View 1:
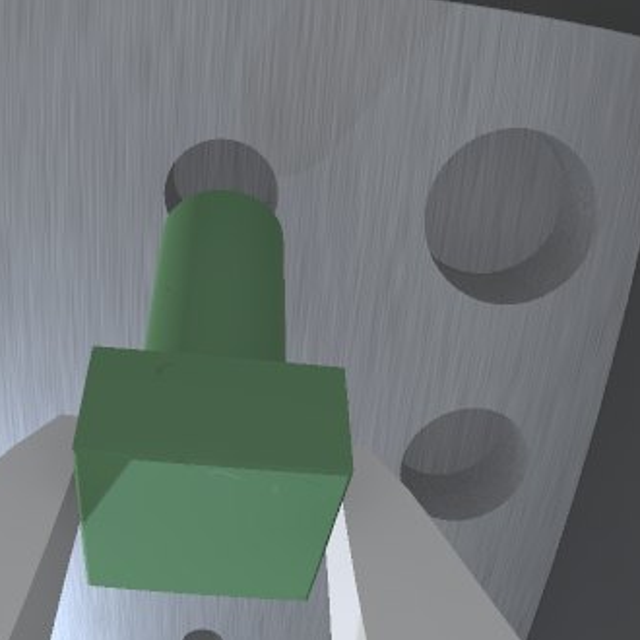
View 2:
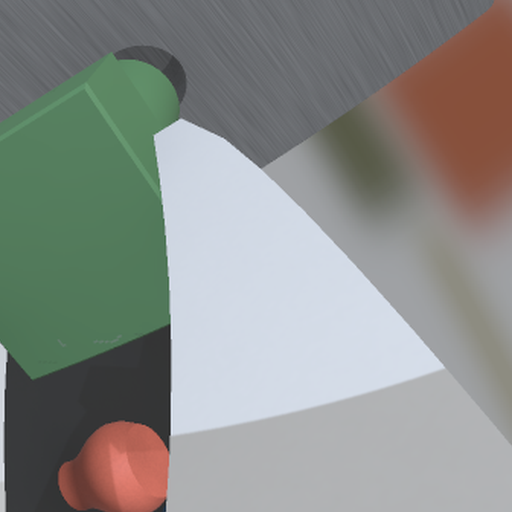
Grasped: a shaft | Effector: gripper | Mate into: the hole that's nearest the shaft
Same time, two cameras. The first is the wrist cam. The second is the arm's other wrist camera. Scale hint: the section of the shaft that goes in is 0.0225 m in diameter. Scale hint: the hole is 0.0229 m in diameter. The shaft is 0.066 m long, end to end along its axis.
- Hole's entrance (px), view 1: [221, 194]
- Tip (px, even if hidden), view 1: [223, 233]
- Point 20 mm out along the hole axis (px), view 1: [217, 220]
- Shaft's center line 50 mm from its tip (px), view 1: [209, 444]
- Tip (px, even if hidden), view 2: [129, 106]
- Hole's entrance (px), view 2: [140, 87]
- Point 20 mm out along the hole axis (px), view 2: [148, 135]
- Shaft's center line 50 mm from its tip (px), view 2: [81, 202]
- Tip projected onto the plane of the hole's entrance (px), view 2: [125, 77]
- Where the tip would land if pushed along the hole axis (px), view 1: [224, 216]

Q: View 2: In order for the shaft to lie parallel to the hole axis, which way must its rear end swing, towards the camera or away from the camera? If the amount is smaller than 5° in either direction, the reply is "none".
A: Away

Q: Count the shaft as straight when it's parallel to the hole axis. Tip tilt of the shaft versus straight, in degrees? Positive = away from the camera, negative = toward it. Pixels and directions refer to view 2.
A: +18°

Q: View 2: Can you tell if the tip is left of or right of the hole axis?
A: Left

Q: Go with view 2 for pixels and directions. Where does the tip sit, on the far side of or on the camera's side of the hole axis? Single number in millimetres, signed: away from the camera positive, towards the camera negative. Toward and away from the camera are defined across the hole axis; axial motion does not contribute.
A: -3

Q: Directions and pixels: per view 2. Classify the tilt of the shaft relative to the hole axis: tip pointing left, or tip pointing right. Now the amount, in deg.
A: Right, 10°

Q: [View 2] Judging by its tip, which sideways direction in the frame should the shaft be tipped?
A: Left
